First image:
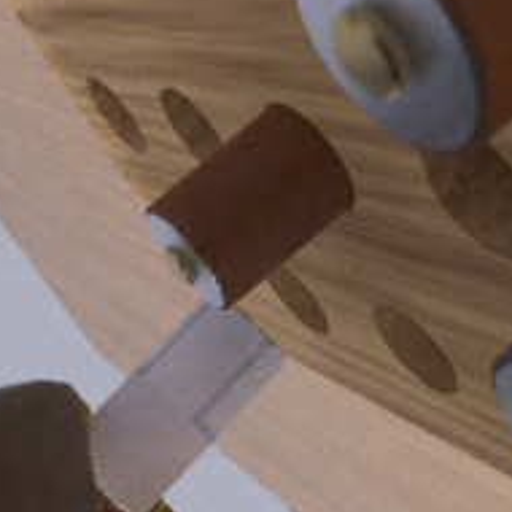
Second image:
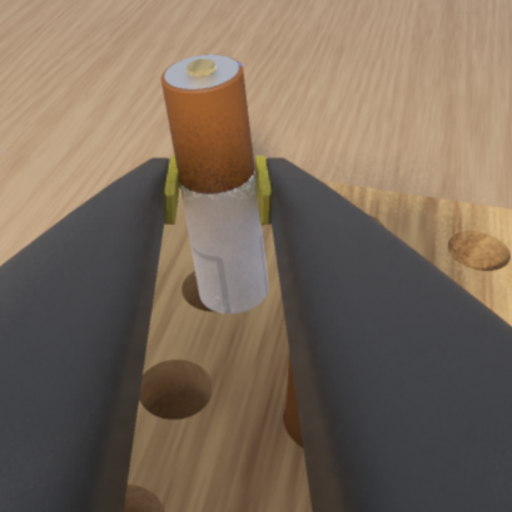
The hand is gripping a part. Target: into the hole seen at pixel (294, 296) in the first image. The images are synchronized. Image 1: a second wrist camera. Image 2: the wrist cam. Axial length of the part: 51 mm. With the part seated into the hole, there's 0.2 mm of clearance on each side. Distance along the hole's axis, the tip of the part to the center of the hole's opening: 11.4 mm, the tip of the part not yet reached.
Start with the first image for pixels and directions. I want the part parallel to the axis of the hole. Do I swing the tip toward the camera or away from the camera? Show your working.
If it were straight, the part would be seen about 77° from end-on
It's seen about 80° from end-on
Its back end leans 80 - 77 = 3° away from the camera, so its tip points toward the camera
So: away
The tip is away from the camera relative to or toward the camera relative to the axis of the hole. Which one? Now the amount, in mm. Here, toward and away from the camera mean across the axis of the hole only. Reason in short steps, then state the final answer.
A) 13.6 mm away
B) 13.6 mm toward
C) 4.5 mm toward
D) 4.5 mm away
The first image: tip at (247, 328), hole at (294, 296)
The second image: tip at (234, 290), hole at (213, 288)
Let g be the gap along the axis, d the offset away from the first image's camera, and s the offset downward in the first image
s ≈ -0.8 mm
In the first image it looks 7.4 mm out along the axis: 0.96 g + 0.27 d = 7.4
In the second image it looks -0.4 mm out along the axis: 0.73 g + 0.66 d - 0.17 s = -0.4
Solving: g = 11.5 mm, d = -13.6 mm
So: B
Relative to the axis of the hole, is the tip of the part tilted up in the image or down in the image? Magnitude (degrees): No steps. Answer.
6° up
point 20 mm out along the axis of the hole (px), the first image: (191, 383)
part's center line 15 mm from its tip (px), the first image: (170, 409)
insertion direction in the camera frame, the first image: [0.76, -0.64, 0.07]
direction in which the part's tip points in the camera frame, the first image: [0.69, -0.73, 0.01]
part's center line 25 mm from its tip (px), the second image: (219, 190)
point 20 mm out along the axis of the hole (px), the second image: (213, 218)
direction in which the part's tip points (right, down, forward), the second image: [0.12, 0.85, 0.52]
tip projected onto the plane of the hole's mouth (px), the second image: (233, 330)
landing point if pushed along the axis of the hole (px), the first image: (312, 273)
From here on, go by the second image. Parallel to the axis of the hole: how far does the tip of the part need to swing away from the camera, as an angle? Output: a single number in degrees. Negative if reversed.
1
